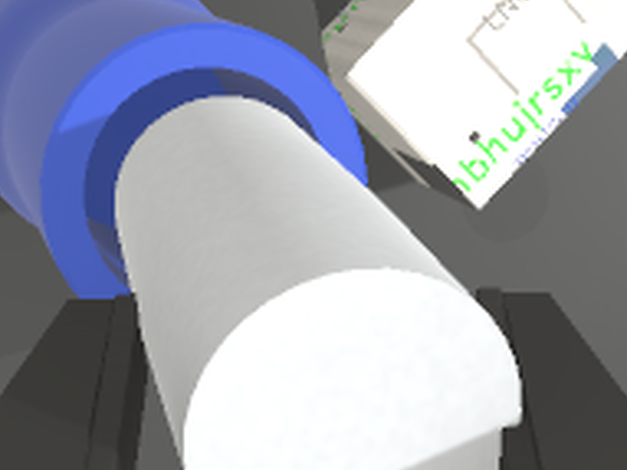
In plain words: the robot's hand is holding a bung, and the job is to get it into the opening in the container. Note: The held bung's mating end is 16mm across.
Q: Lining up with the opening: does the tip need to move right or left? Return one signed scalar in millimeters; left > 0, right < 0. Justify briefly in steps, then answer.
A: Tip at (220, 201), opening at (208, 194)
Gap along the axis ≈ 2.8 mm
Pushed straight in, it lands at (212, 194)
Its miss has a component of 4.0 px right
Scale that way ≈ 14.81 px/mm
Offset = 4.0 / 14.81 = 0.3 mm
Answer: +0.3

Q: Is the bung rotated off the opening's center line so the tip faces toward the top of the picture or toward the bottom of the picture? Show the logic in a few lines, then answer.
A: Tip at (220, 201)
30 mm back along its center line: (342, 408)
If it were straight, that would be at (340, 302)
The difference has a component of 108.6 px toward the bottom of the picture
At about 19.78 px/mm, that's 108.6 / 19.78 = 5.5 mm
Its tail end leans asin(5.5 / 30) = 11° that way, so its tip points toward the top of the picture
Answer: Up

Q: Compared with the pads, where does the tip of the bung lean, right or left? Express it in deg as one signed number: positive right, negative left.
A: -14

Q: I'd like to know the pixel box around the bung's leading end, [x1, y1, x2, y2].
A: [115, 97, 323, 299]

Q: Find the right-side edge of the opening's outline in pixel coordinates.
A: (328, 189)

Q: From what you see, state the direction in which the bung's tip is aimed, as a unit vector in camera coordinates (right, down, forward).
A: [-0.26, -0.47, 0.84]

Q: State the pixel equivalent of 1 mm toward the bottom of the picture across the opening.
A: 15.0

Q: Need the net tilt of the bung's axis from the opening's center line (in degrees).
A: 11°

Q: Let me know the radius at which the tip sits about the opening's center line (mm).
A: 0.3 mm
